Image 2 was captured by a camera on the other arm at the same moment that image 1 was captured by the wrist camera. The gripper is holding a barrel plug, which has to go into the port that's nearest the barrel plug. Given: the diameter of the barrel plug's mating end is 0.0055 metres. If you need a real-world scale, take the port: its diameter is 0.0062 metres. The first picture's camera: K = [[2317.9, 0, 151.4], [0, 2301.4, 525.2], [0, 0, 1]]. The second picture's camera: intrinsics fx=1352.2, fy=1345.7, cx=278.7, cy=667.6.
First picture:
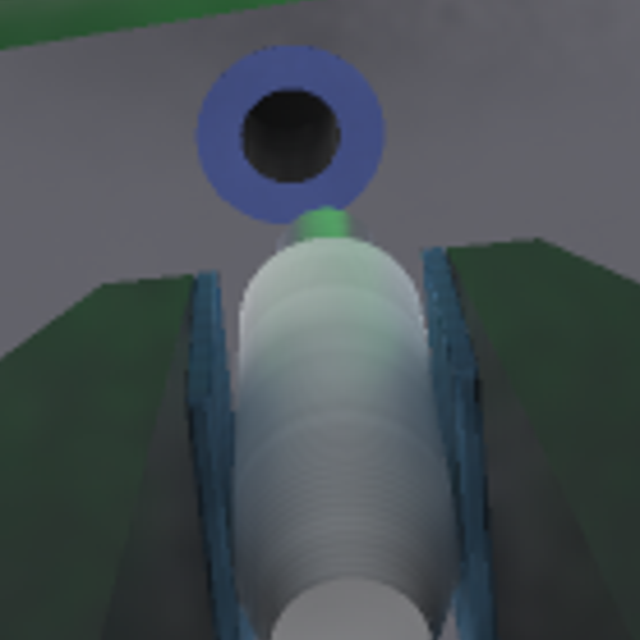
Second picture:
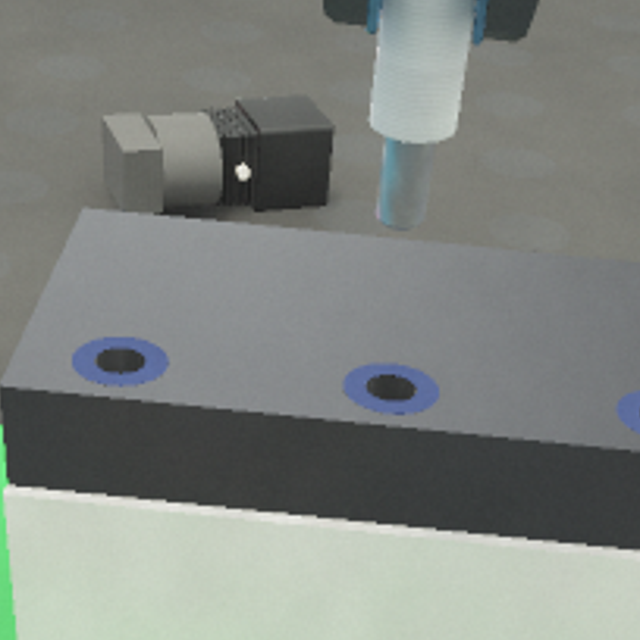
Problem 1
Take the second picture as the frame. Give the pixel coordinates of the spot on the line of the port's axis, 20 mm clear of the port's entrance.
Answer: x=412, y=231
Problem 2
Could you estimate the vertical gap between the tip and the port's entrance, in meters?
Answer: 0.0208 m
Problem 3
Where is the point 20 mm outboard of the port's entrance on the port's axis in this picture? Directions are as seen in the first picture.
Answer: x=297, y=251
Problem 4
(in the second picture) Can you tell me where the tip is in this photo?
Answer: x=399, y=222
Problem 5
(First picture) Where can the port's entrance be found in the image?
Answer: x=290, y=136
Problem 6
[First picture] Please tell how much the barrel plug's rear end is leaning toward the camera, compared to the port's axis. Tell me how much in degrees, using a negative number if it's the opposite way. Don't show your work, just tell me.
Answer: 2
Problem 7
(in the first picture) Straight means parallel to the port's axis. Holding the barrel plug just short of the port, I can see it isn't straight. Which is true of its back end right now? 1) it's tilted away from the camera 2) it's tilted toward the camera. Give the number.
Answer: 2
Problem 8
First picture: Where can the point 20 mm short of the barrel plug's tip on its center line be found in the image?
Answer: x=334, y=390
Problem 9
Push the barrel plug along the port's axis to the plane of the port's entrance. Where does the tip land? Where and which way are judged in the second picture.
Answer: x=378, y=387
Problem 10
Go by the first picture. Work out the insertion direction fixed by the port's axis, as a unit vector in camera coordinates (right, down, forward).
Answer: [0.03, -0.47, 0.88]
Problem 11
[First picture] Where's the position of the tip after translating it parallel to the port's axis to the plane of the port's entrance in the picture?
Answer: x=315, y=132
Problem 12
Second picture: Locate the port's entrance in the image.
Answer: x=391, y=388
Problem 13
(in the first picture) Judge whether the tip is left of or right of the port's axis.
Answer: Right
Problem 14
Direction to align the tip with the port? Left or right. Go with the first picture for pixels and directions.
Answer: Left
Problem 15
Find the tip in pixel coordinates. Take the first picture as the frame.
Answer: x=326, y=252
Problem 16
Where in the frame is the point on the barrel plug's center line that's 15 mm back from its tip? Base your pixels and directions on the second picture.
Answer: x=417, y=85
